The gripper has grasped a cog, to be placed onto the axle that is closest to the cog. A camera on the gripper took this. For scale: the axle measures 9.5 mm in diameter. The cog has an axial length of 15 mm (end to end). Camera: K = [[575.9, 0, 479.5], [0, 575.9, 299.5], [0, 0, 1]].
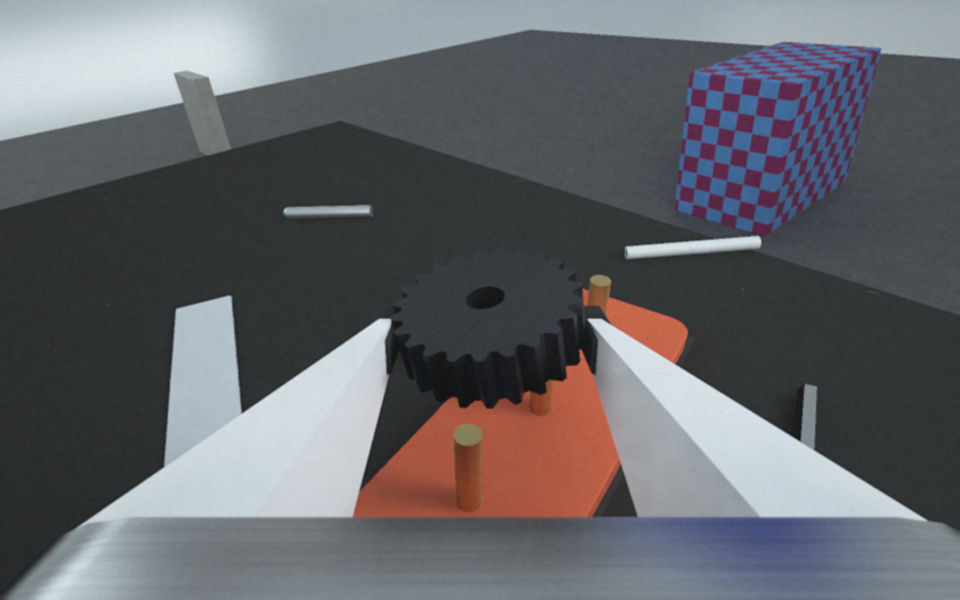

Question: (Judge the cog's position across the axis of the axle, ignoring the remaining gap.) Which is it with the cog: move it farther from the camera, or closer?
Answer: Move it farther from the camera, 6 mm.
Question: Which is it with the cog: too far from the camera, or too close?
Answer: Too close to the camera, 6 mm.
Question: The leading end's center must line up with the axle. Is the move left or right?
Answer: Left
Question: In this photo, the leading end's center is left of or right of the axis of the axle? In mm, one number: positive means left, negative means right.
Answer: -8
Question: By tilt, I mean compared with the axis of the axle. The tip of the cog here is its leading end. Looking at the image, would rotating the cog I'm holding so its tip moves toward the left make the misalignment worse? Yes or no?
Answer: No
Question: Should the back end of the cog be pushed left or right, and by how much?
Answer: Right, 9°
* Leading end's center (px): (493, 342)
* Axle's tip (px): (467, 434)
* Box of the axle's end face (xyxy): [453, 423, 482, 445]
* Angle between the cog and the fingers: 74°
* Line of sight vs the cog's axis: 52°
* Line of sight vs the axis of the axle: 42°
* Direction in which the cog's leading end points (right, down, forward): [0.16, 0.81, 0.56]
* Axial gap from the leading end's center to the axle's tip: 44 mm
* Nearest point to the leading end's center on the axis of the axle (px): (466, 329)
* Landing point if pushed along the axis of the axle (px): (492, 449)
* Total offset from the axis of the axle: 10 mm
